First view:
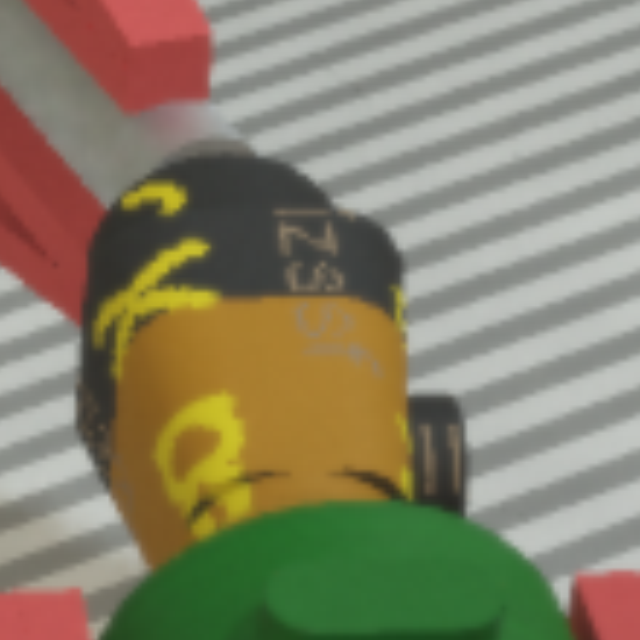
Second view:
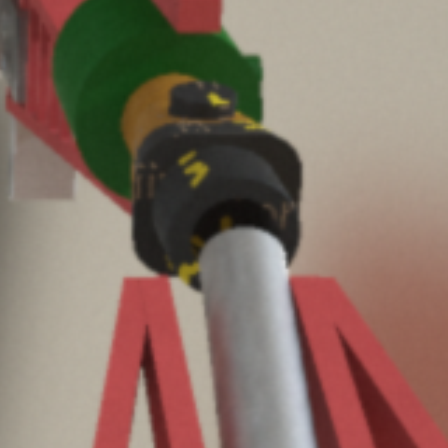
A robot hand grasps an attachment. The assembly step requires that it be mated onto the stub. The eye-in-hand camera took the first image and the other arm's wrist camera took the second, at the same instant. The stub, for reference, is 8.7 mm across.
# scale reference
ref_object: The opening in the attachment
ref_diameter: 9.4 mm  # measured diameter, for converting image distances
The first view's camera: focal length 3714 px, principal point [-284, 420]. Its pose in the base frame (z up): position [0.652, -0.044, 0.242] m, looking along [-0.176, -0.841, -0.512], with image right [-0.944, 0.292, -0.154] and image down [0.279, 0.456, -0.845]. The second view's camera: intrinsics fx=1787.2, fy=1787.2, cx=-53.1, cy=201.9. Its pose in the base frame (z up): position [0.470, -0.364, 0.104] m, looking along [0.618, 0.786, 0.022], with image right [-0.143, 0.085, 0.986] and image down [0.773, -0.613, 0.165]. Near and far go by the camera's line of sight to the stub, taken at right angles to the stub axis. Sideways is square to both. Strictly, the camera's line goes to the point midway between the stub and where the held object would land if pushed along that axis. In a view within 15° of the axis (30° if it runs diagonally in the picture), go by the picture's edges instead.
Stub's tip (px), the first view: [202, 205]
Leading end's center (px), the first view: [214, 257]
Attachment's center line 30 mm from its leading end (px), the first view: [304, 607]
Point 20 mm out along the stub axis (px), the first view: [355, 375]
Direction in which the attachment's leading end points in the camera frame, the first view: [-0.04, -0.62, 0.79]
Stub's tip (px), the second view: [241, 260]
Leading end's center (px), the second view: [234, 238]
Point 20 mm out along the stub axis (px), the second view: [224, 145]
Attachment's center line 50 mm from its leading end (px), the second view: [148, 80]
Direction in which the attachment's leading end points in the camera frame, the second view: [0.08, 0.40, -0.91]
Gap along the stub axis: 5.9 mm
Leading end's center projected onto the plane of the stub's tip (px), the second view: [239, 274]
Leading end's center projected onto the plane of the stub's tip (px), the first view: [172, 209]
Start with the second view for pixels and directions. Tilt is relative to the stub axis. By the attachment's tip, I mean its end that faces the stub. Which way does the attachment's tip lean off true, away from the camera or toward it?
Toward
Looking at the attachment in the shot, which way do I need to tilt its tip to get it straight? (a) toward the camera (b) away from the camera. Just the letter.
b
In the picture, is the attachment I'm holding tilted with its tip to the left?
No
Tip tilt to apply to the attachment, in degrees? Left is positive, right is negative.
+9.5°
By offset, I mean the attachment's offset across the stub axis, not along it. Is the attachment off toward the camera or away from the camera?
away from the camera
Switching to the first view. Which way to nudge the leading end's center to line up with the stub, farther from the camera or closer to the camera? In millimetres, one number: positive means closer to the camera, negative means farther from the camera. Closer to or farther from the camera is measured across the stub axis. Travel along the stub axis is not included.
-1.2
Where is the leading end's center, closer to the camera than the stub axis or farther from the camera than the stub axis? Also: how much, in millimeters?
Closer, 1.2 mm
